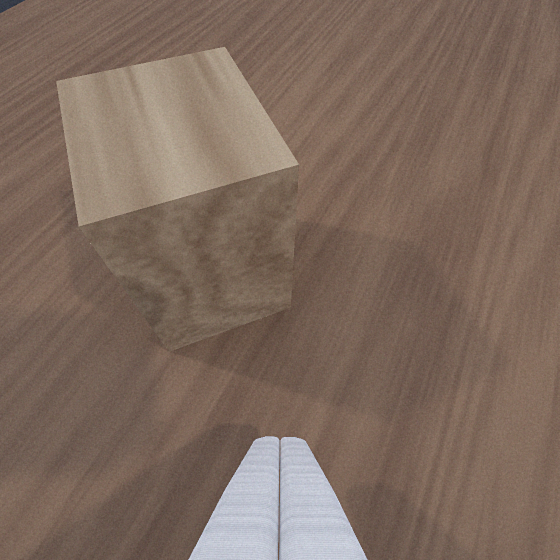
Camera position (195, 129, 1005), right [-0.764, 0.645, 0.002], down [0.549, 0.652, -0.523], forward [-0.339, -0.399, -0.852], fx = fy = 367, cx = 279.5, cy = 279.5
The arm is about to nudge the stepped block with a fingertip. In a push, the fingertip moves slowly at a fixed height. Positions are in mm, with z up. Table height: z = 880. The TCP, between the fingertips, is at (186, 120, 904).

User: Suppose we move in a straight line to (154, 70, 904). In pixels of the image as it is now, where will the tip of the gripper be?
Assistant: (258, 255)

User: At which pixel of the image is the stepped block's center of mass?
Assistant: (188, 201)

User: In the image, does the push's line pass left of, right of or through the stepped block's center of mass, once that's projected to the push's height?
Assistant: Right of it

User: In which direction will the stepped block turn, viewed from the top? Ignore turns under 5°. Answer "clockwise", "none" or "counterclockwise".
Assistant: counterclockwise

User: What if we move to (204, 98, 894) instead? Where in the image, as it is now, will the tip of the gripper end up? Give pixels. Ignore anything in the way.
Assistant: (181, 431)

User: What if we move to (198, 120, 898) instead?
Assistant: (243, 481)

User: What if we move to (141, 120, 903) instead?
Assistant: (394, 339)

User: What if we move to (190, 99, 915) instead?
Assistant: (213, 379)

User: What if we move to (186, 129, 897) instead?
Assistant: (302, 478)

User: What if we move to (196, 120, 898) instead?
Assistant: (249, 475)
